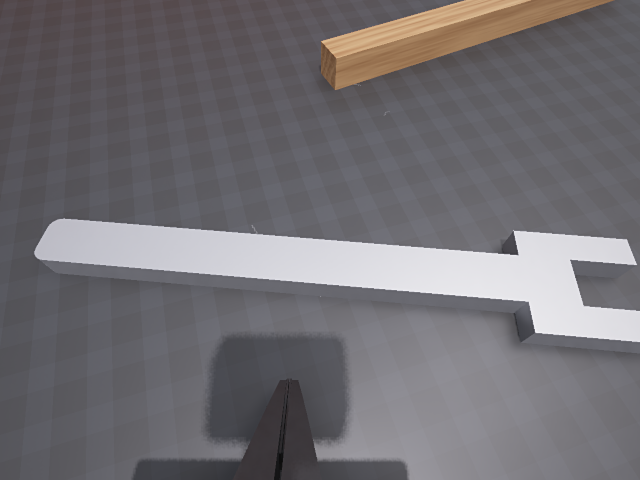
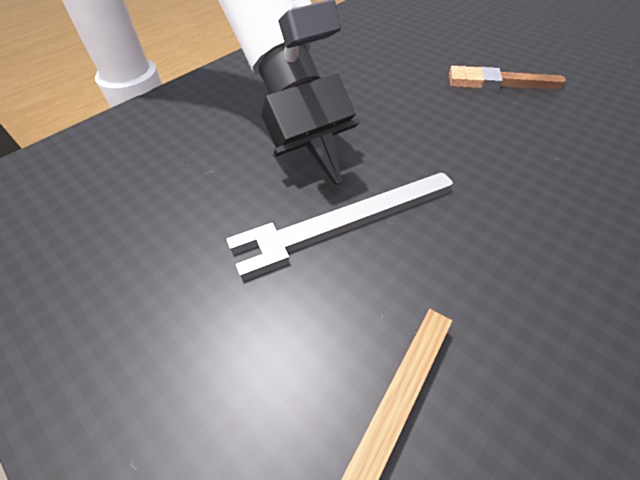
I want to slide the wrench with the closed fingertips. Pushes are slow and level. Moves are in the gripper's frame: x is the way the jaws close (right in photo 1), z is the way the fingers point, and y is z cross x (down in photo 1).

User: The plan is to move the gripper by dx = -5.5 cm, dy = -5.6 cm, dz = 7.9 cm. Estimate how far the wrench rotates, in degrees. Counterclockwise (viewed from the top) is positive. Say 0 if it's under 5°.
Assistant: -20
